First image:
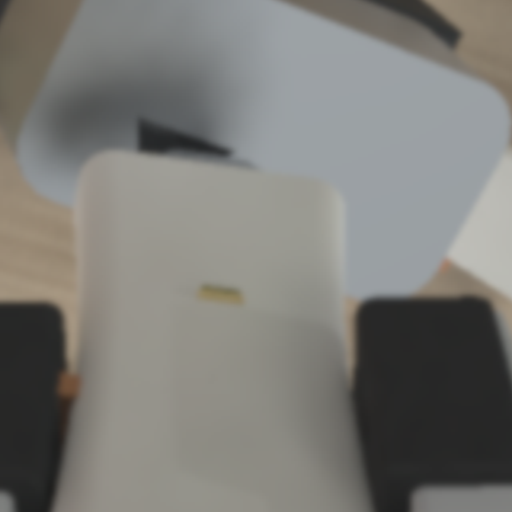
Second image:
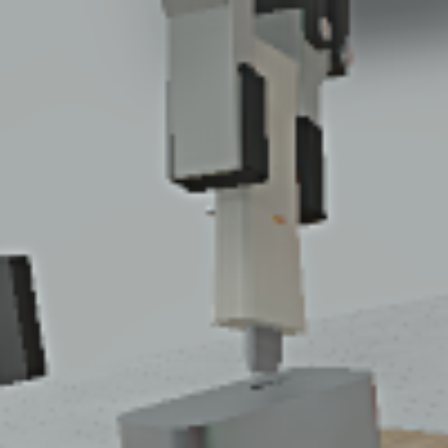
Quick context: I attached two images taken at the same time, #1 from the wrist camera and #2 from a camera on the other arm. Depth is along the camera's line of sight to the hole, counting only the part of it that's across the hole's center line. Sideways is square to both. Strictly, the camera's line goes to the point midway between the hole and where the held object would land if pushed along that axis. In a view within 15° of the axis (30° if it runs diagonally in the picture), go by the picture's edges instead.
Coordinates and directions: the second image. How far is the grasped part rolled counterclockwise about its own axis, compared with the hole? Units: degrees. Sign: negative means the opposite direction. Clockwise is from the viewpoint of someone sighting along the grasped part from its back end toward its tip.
19

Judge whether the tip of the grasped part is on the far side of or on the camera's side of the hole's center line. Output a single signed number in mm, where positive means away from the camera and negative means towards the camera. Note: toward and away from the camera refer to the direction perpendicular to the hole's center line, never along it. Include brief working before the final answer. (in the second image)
The second image: tip at [261, 373], hole at [270, 382]
The first image: tip at [208, 164], hole at [178, 150]
Let g be the gap along the axis, d the offset away from the second image's camera, and s the offset to the right in the second image
s ≈ -1.3 mm
In the second image it looks 1.8 mm out along the axis: 0.98 g + 0.18 d = 1.8
In the first image it looks 1.3 mm across the axis (right is positive): -0.99 d + 0.12 s = 1.3
Solving: g = 2.1 mm, d = -1.5 mm
Answer: -1.5

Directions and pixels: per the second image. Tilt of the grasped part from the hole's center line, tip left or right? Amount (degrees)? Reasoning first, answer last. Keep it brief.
Tip at [261, 373]
30 mm back along its center line: [257, 205]
If it were straight, that would be at [238, 200]
The difference has a component of 18.4 px right
At about 5.8 px/mm, that's 18.4 / 5.8 = 3.2 mm
Its back end leans asin(3.2 / 30) = 6° that way, so its tip points left
Answer: 6° left

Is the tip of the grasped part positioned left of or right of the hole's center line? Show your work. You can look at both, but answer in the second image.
Tip at [261, 373], hole at [270, 382]
Gap along the axis ≈ 2.1 mm
Pushed straight in, it lands at [262, 385]
Its miss has a component of 7.7 px left
Scale that way ≈ 5.78 px/mm
Offset = 7.7 / 5.78 = 1.3 mm
Answer: left

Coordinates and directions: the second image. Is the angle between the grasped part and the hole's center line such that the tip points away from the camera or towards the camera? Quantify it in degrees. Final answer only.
17° towards

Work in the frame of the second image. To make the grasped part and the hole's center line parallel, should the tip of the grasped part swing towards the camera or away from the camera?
away
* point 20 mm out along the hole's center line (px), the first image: [258, 265]
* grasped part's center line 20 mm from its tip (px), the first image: [210, 292]
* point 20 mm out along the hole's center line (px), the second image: [255, 268]
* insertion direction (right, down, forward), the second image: [0.13, 0.96, 0.23]
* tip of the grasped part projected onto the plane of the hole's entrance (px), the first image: [200, 153]

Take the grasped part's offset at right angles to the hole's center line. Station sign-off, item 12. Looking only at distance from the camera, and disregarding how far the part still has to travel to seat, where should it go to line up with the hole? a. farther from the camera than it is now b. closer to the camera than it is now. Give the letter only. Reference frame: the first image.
b

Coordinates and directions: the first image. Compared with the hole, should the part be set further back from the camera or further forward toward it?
Further forward
